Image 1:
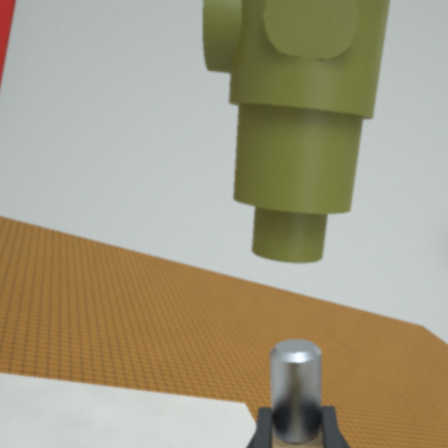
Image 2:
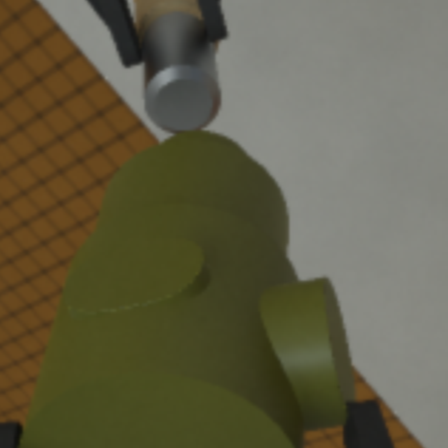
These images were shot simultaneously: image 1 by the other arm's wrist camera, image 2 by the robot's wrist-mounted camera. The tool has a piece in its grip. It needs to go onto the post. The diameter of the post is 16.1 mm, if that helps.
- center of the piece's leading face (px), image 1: (287, 254)
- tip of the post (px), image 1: (295, 345)
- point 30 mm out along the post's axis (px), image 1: (293, 248)
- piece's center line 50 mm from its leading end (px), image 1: (305, 61)
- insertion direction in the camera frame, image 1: [0.02, 0.94, 0.33]
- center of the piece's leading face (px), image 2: (200, 178)
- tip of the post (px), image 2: (183, 105)
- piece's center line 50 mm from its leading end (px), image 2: (176, 352)
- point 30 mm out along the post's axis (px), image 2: (190, 181)
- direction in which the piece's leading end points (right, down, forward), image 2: [0.10, -0.56, 0.82]
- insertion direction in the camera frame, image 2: [-0.02, -0.56, 0.83]
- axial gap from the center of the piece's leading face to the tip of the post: 28 mm
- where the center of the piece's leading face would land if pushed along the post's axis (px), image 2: (192, 107)
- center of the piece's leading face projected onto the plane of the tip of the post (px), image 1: (289, 344)
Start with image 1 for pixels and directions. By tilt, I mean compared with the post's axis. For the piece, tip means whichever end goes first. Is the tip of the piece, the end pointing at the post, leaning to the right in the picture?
No
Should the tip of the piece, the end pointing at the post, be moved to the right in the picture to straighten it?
Yes
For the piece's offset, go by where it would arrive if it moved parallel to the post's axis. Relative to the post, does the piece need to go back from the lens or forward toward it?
Forward toward the lens, 1 mm.
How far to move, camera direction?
1 mm toward the camera.
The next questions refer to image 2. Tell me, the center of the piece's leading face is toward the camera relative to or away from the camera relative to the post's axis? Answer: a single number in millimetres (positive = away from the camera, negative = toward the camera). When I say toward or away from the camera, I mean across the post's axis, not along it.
1
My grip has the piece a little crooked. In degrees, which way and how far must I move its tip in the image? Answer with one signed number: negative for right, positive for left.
7.2°
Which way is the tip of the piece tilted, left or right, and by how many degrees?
Right, 7.2 degrees
